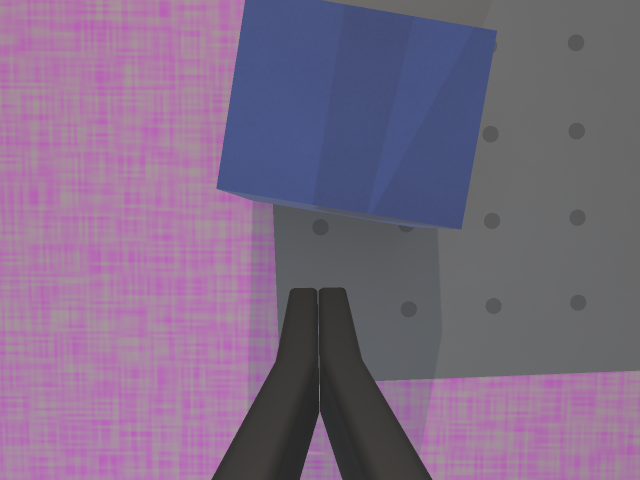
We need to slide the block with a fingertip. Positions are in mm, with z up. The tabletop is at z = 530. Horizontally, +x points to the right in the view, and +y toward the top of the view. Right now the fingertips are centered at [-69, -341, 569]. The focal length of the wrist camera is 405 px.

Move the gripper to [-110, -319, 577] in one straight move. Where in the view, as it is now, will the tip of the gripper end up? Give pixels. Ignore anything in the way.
[169, 244]

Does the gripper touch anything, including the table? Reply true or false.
false
